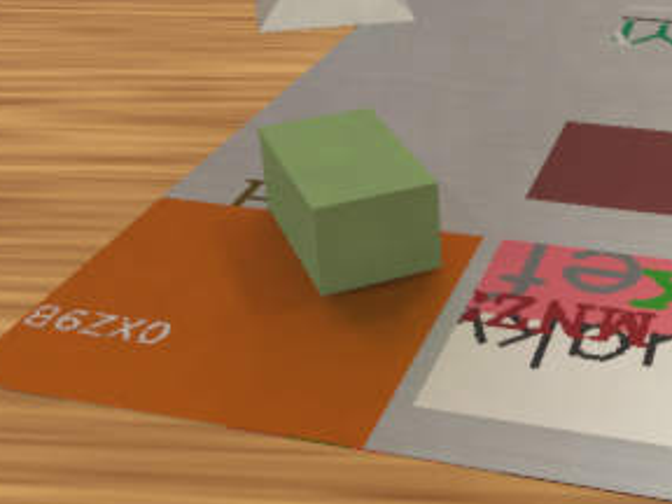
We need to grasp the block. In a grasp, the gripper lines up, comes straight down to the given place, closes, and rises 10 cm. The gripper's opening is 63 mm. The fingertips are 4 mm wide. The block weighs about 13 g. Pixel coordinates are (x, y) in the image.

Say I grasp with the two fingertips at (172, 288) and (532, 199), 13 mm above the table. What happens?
The fingers miss it, and close on air.
